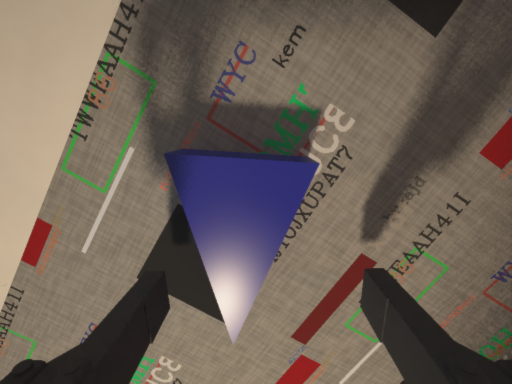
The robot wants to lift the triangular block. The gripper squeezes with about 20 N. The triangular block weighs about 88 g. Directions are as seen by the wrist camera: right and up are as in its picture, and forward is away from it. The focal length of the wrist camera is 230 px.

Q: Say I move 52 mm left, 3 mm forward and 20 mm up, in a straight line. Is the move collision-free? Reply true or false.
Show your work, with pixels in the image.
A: Path of the gripper's tip: (263, 288) to (165, 249)
Height above the table: 27 mm to 20 mm
After 44 mm, a finger hits the triangular block at (282, 240).
Answer: false

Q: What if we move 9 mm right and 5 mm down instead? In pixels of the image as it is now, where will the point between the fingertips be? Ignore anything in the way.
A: (282, 298)
